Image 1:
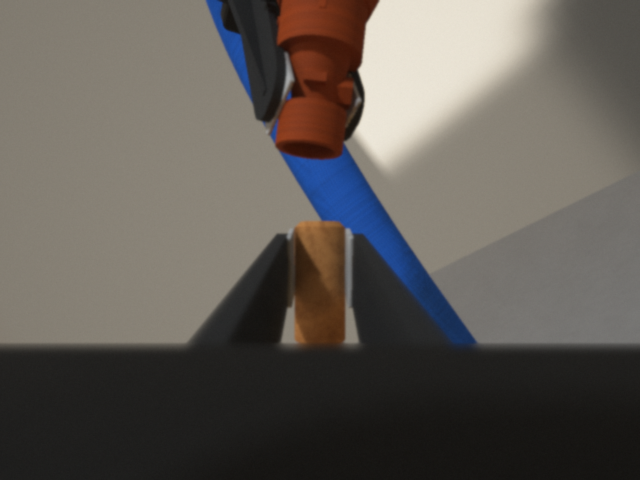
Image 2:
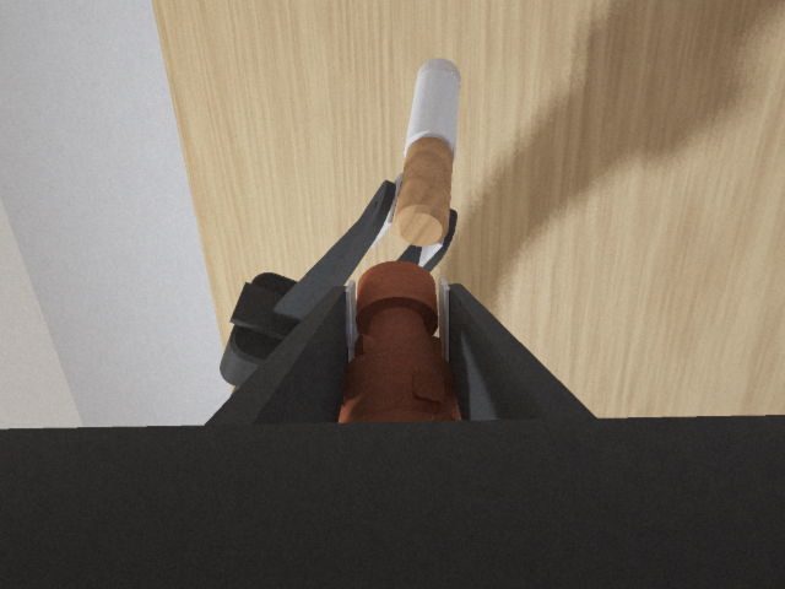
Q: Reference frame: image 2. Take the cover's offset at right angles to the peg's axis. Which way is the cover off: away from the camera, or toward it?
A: away
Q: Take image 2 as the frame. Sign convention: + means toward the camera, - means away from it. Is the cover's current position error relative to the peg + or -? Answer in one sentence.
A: The error is -.
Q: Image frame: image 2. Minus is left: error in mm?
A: -5 mm
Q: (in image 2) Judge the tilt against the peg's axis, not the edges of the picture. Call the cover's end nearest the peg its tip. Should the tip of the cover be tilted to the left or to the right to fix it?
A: The tip should be tilted to the right.
